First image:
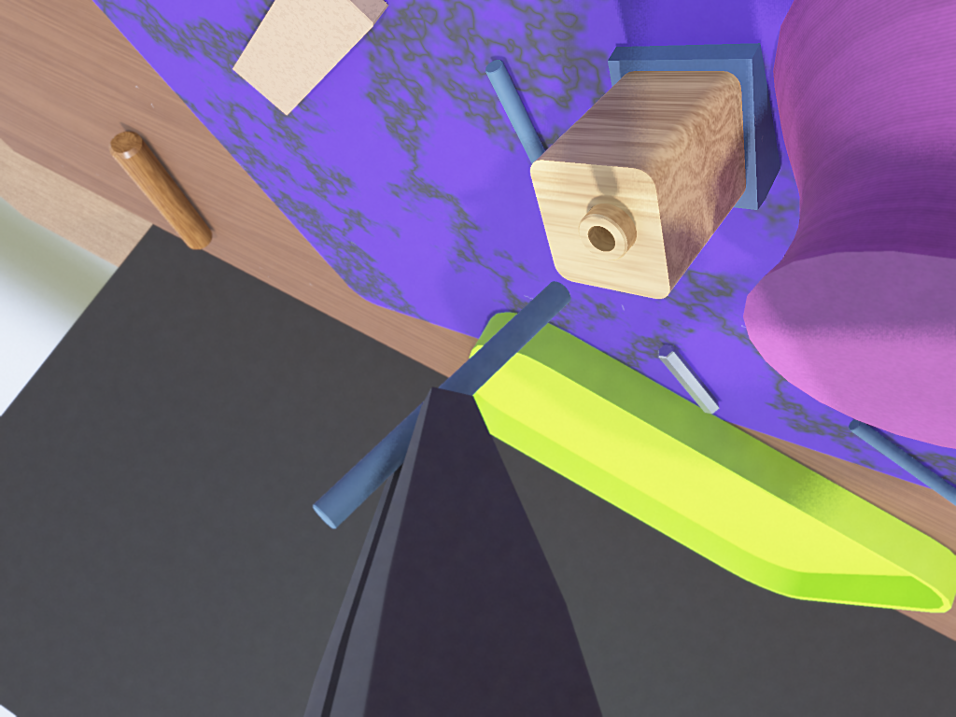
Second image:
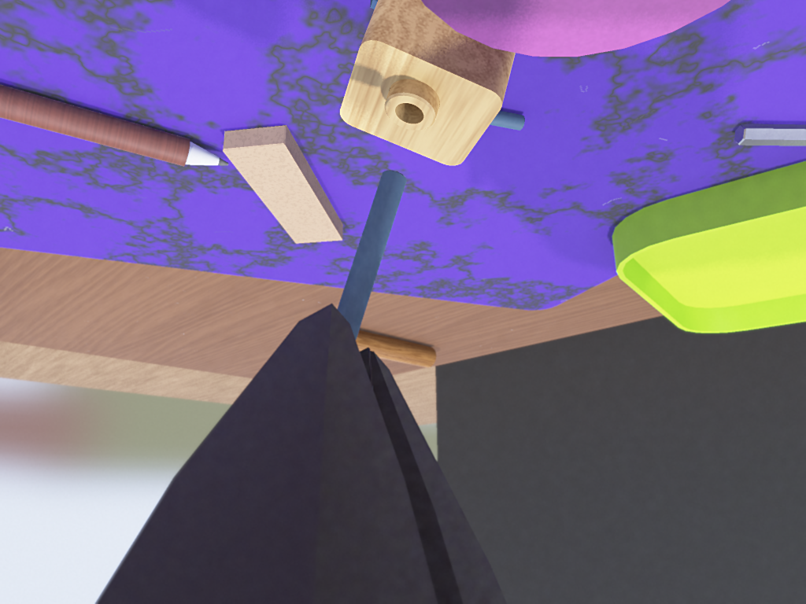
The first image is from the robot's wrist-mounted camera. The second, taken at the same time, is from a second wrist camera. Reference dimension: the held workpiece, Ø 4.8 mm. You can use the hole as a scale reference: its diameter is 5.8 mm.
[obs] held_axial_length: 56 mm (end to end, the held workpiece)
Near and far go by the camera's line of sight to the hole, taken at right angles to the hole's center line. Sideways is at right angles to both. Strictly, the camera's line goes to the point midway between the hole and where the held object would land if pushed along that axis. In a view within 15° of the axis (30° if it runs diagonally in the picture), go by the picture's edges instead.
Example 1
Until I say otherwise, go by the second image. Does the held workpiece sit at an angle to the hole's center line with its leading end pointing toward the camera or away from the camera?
Toward

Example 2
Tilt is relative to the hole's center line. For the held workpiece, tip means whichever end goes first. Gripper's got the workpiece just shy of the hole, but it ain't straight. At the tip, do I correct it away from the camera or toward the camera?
Away

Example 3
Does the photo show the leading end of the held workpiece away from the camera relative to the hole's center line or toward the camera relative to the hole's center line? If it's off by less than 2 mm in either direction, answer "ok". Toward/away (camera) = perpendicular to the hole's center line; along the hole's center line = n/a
ok

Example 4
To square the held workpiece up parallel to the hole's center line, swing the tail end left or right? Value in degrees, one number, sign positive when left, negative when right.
0

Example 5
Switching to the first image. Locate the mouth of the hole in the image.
(601, 238)

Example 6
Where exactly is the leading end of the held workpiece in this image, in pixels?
(560, 291)

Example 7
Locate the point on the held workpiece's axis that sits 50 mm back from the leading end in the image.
(352, 489)

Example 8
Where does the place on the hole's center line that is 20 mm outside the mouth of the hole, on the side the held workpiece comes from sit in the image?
(543, 305)

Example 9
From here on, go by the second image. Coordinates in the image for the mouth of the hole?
(409, 113)

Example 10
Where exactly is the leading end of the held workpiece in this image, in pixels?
(394, 176)

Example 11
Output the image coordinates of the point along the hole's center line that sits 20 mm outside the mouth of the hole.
(381, 197)

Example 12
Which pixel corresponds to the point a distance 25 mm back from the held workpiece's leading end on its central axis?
(354, 299)

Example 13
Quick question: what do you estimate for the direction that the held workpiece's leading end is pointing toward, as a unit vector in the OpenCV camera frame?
[0.28, -0.92, 0.26]

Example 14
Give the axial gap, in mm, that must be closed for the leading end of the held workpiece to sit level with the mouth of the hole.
14.6 mm

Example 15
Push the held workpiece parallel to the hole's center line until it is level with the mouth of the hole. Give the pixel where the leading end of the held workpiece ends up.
(414, 115)

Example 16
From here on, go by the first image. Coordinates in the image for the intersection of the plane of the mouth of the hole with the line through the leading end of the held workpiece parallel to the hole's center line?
(602, 243)
